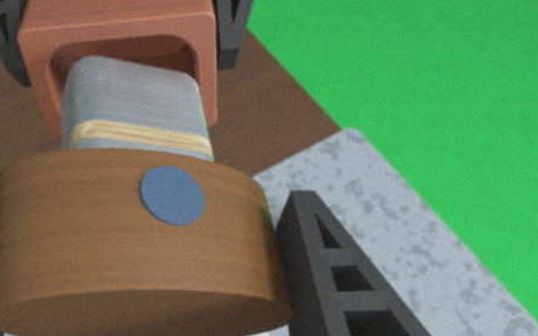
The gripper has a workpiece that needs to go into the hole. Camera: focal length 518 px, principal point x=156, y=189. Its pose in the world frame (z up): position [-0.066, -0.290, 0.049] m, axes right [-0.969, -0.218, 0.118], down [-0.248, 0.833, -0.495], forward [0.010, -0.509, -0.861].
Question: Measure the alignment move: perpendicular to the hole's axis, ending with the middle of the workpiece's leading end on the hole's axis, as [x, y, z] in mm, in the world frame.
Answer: [1.3, 0.7, -1.6]
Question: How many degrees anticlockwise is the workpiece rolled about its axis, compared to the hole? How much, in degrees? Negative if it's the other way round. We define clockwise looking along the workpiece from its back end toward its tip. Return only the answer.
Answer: -25
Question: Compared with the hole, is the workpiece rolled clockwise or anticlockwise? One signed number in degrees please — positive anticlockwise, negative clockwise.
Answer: -25
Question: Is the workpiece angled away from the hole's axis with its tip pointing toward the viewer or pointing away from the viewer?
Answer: toward
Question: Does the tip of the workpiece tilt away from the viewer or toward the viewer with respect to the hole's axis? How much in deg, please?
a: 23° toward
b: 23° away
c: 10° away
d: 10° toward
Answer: d
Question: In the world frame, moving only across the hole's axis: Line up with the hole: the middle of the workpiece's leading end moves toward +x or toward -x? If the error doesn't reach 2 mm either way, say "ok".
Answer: ok
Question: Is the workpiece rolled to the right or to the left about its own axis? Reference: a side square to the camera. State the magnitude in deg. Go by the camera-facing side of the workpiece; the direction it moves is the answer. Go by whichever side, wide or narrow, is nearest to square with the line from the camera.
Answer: right, 22°
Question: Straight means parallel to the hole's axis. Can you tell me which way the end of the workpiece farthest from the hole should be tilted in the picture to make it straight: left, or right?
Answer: Left
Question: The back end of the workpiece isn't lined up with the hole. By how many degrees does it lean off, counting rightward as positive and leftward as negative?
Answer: +5°
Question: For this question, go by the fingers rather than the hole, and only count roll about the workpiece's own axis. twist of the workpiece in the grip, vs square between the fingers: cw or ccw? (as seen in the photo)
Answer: cw
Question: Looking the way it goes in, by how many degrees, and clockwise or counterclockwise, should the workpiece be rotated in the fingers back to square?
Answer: It should be rotated 20° counterclockwise back to square.
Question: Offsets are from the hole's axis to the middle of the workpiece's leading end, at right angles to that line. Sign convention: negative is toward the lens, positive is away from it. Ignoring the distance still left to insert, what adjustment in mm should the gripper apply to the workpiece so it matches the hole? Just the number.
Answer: 1.5
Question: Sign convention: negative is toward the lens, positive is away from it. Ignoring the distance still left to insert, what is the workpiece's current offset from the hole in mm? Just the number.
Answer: -1.5
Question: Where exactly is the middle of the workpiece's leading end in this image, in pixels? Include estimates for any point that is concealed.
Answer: x=129, y=91
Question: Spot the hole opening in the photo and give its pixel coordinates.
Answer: x=123, y=83
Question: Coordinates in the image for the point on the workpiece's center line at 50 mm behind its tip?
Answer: x=150, y=288
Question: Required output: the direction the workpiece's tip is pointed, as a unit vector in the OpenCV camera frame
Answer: [-0.10, -0.84, 0.53]
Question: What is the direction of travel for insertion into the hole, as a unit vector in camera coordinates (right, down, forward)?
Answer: [-0.02, -0.73, 0.68]
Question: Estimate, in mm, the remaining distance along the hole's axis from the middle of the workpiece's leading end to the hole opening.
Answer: 5.2 mm
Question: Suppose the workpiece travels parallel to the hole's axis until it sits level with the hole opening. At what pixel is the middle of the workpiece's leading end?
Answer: x=130, y=78
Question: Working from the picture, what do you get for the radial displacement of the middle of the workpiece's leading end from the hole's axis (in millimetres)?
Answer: 2.1 mm
